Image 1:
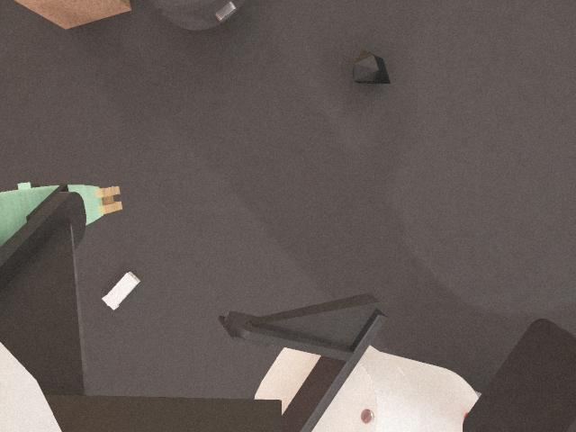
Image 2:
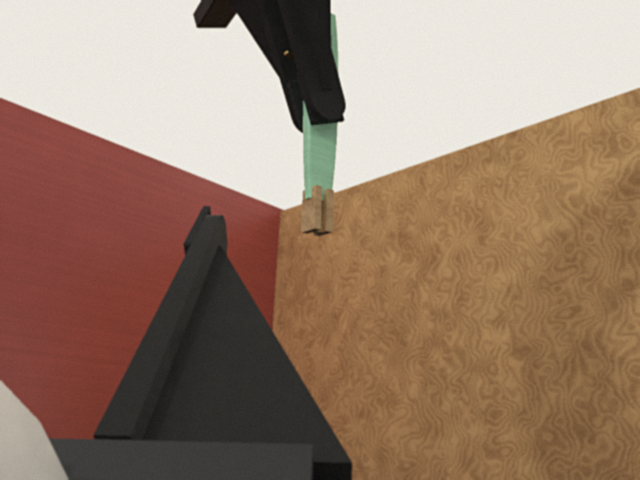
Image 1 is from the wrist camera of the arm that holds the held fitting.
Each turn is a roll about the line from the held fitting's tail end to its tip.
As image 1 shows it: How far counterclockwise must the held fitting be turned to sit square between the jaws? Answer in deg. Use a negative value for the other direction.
-7
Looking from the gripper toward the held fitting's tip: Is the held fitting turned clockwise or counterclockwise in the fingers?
Counterclockwise
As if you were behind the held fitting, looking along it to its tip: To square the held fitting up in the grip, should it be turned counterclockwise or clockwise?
Clockwise
